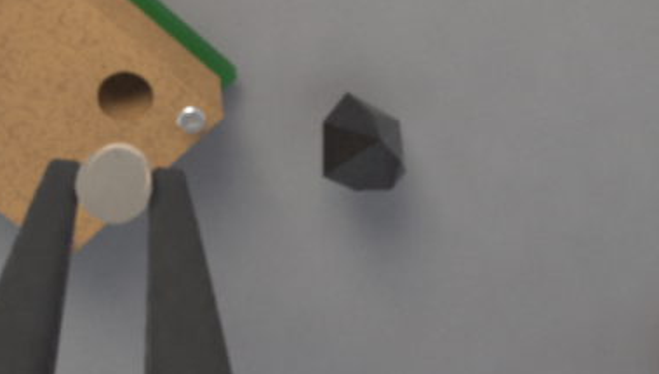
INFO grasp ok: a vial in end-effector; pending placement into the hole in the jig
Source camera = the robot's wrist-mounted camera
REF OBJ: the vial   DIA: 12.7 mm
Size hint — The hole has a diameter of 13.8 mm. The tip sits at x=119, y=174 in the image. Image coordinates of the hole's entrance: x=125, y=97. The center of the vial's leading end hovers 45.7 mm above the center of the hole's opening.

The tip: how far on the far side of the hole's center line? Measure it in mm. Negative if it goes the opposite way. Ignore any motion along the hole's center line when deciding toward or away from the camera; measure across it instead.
-5.7
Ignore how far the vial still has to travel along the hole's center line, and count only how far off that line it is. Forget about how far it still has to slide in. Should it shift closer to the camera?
No
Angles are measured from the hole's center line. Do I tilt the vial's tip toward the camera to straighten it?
Yes.
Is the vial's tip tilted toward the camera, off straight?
No.
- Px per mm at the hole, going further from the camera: 3.7
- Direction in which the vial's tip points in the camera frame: [0.04, 0.00, 1.00]
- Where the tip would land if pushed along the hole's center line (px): x=127, y=76
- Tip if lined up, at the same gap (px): x=117, y=197
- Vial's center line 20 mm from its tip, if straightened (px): x=115, y=229
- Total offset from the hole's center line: 5.7 mm
